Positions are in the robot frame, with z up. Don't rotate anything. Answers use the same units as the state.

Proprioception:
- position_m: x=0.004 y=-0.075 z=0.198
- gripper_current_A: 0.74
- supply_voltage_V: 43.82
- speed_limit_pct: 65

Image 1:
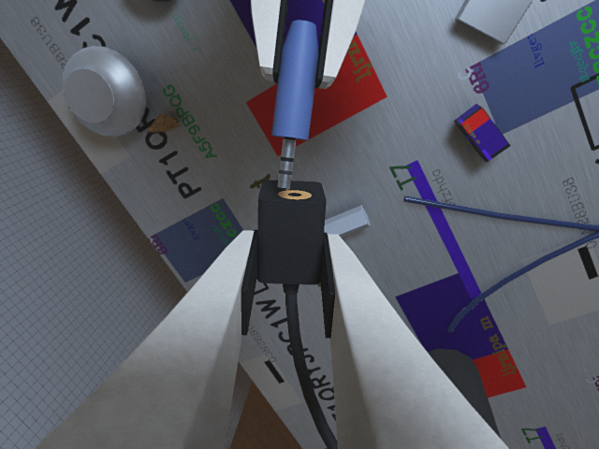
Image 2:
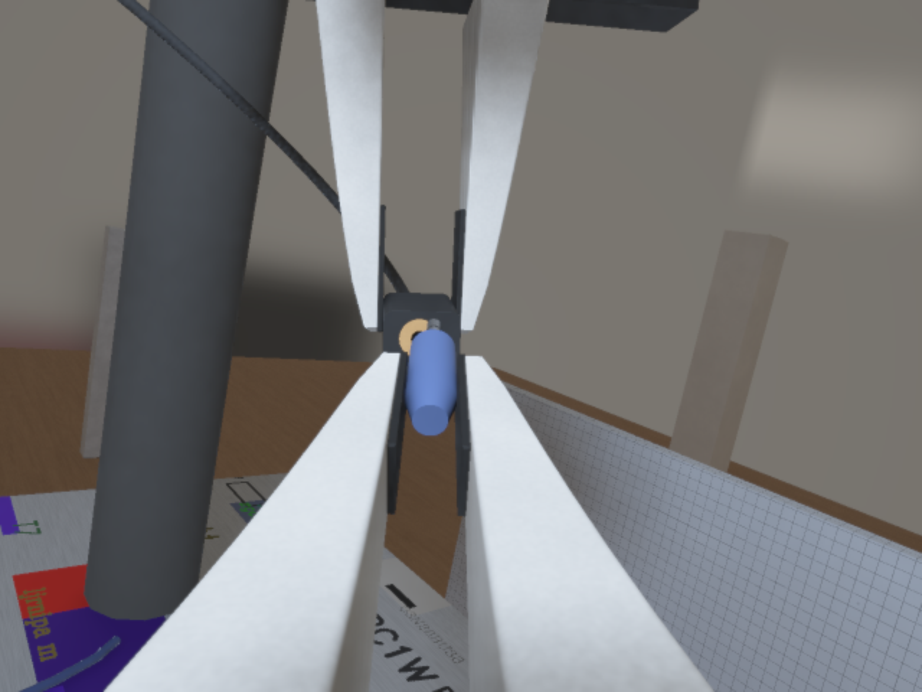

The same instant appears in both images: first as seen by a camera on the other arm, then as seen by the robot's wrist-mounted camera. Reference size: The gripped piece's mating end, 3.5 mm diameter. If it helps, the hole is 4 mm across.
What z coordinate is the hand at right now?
0.198

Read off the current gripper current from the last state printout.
0.74 A

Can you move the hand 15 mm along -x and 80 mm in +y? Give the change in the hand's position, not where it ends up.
x=-0.015 y=0.080 z=0.000
